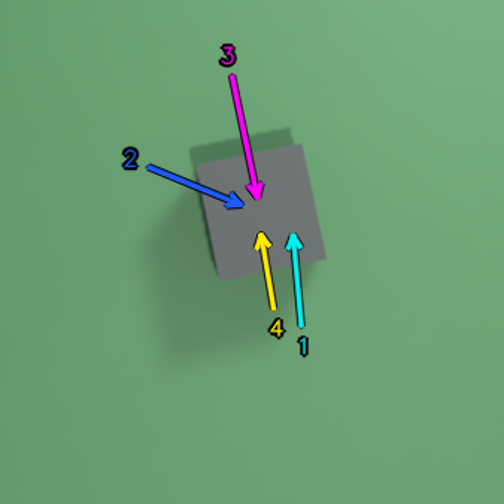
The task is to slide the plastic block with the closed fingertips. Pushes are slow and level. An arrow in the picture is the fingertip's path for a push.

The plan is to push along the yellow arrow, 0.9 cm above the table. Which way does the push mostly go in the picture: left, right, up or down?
up

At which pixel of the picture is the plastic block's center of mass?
(259, 213)

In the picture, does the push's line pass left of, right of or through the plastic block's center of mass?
Through it

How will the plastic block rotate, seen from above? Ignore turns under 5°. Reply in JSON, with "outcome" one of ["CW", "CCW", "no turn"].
{"outcome": "no turn"}
